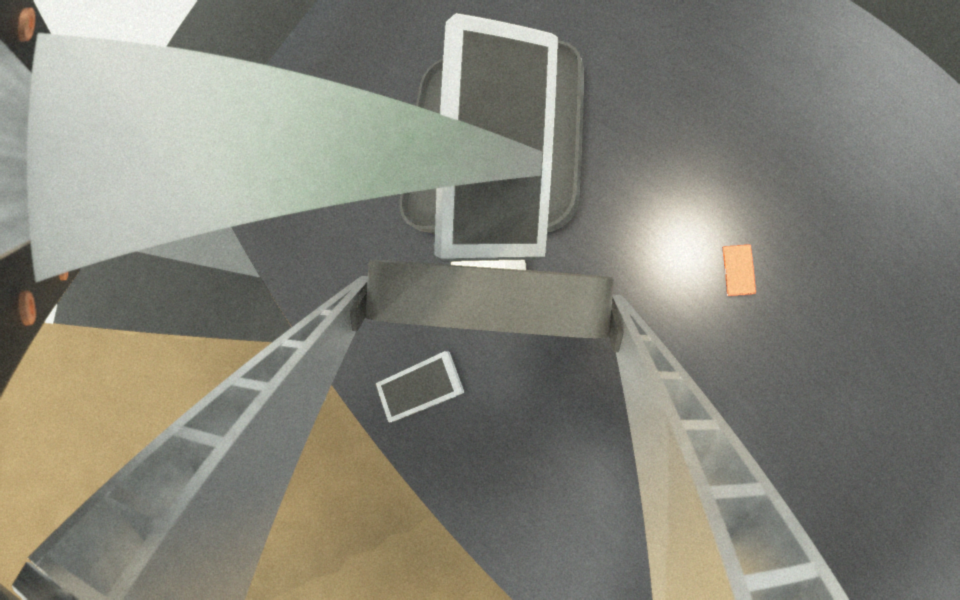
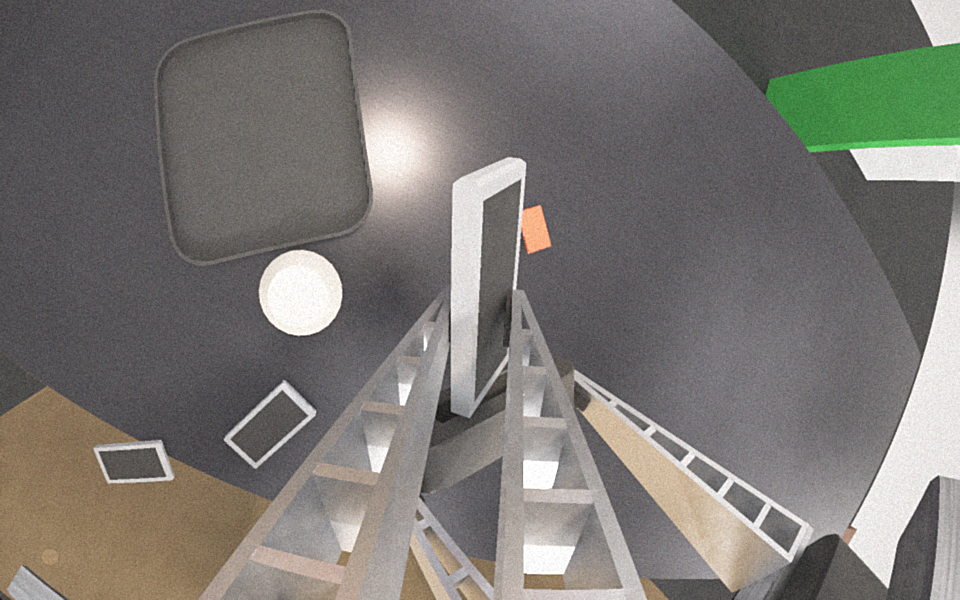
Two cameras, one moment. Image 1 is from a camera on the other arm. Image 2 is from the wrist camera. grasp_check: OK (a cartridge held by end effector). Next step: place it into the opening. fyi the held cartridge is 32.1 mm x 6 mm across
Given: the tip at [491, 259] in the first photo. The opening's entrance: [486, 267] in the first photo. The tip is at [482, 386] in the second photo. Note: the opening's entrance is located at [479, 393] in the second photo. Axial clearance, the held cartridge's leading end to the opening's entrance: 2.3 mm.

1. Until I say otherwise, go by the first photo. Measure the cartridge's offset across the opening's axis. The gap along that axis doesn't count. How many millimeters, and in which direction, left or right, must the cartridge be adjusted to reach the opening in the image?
1.1 mm, left
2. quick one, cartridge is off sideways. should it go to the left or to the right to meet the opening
to the left
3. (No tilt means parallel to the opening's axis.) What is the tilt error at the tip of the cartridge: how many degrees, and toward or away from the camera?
12° away from the camera
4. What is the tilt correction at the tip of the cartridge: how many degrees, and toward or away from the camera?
12° toward the camera
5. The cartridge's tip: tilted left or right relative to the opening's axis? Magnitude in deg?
1° right
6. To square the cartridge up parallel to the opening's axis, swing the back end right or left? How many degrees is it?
1° right
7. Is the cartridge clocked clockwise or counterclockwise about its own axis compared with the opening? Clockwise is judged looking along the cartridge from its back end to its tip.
counterclockwise
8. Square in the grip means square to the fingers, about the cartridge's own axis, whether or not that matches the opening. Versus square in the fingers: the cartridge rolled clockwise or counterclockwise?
clockwise
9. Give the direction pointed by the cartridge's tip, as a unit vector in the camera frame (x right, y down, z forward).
[-0.05, 0.96, 0.27]
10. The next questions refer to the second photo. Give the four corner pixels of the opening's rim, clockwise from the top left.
[424, 409], [511, 368], [530, 377], [442, 422]
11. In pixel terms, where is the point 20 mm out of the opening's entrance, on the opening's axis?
[474, 336]
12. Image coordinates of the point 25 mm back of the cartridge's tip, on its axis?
[486, 319]
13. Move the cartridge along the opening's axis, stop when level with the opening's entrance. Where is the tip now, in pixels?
[482, 392]
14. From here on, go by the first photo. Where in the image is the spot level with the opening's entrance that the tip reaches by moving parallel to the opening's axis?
[490, 267]
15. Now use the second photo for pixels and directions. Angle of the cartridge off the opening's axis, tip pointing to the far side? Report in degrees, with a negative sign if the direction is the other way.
+10
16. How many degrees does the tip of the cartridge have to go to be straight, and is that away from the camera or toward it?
10°, toward the camera
